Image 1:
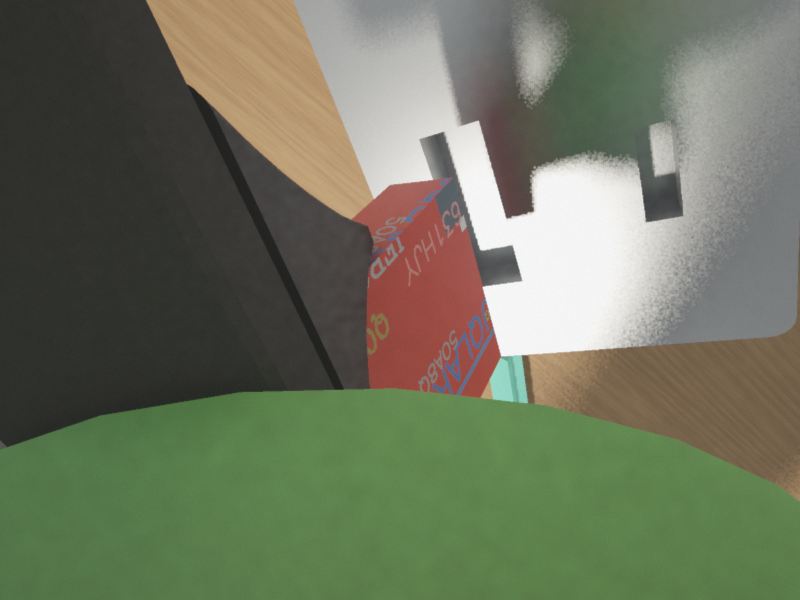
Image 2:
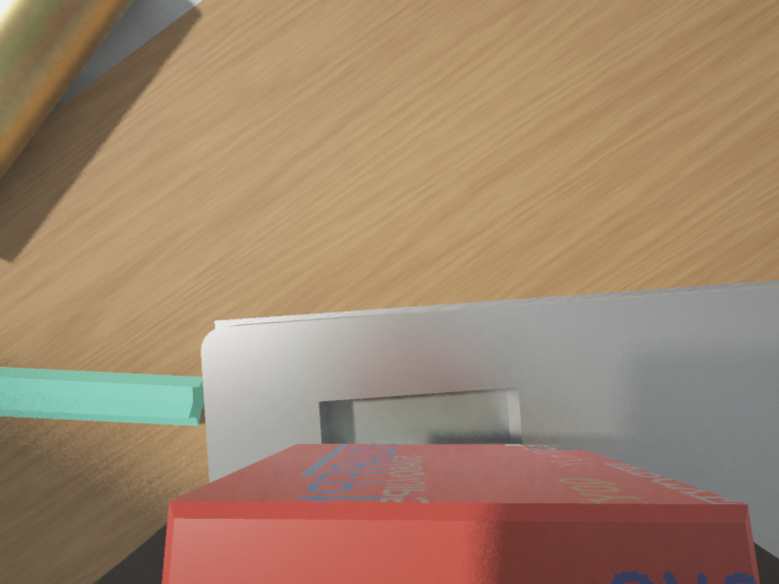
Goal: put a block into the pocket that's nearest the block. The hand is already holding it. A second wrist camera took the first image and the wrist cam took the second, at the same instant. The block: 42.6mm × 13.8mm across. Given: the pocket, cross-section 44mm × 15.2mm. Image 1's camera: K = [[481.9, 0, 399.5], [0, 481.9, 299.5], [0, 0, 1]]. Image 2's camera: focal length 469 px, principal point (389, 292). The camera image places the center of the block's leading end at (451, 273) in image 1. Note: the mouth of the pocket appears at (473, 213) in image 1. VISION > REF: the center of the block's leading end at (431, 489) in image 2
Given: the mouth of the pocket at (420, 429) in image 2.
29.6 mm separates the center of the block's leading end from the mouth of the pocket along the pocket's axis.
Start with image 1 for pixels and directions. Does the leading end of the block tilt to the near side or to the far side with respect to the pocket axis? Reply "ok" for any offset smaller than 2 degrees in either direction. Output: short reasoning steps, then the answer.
If it were straight, the block would be seen about 34° from end-on
It's seen about 43° from end-on
Its back end leans 43 - 34 = 9° to the far side, so its leading end points to the near side
Answer: near side
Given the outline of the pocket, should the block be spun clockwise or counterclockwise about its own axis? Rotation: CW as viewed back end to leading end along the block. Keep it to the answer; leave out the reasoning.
counterclockwise
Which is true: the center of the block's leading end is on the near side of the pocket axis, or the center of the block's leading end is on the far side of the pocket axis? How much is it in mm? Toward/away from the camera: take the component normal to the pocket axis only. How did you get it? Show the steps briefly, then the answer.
Image 1: leading end at (451, 273), pocket at (473, 213)
Image 2: leading end at (431, 489), pocket at (420, 429)
Let g be the gap along the axis, d the offset away from image 1's camera, and s the offset to the right in image 1
s ≈ 1.2 mm
In image 1 it looks 12.9 mm out along the axis: 0.46 g + 0.89 d - 0.01 s = 12.9
In image 2 it looks 9.2 mm out along the axis: 0.27 g - 0.71 d + 0.65 s = 9.2
Solving: g = 29.4 mm, d = -0.7 mm
Answer: 0.7 mm to the near side
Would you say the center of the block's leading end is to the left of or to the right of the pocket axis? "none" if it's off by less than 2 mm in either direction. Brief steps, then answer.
Leading end at (451, 273), pocket at (473, 213)
Gap along the axis ≈ 29.6 mm
Pushed straight in, it lands at (478, 213)
Its miss has a component of 4.7 px right
Scale that way ≈ 3.9 px/mm
Offset = 4.7 / 3.9 = 1.2 mm
Answer: none
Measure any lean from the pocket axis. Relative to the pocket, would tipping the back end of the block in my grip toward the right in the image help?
Yes
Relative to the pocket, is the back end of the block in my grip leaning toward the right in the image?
No
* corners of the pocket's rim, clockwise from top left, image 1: (418, 139), (478, 120), (523, 281), (469, 288)
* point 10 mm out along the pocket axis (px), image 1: (465, 231)
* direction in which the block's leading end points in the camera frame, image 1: [0.47, -0.59, 0.65]
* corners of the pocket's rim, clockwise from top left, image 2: (318, 401), (518, 387), (523, 456), (323, 470)
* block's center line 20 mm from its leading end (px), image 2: (437, 524)
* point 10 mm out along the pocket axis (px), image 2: (423, 442)
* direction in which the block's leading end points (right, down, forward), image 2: [0.05, 0.21, 0.98]
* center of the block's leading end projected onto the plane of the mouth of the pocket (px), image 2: (419, 435)
